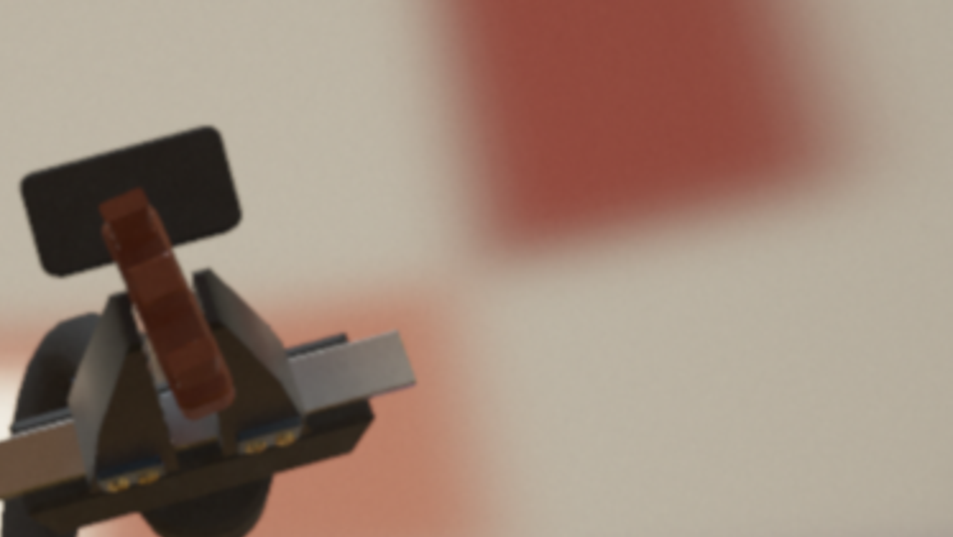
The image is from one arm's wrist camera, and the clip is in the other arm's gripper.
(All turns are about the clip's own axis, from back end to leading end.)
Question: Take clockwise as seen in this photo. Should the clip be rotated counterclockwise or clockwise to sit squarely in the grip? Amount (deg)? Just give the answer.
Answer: 8° clockwise
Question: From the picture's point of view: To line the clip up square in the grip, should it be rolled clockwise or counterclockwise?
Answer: clockwise
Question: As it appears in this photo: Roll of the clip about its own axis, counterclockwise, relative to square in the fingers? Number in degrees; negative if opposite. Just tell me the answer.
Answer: 8
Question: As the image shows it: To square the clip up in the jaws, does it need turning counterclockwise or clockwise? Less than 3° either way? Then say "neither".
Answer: clockwise
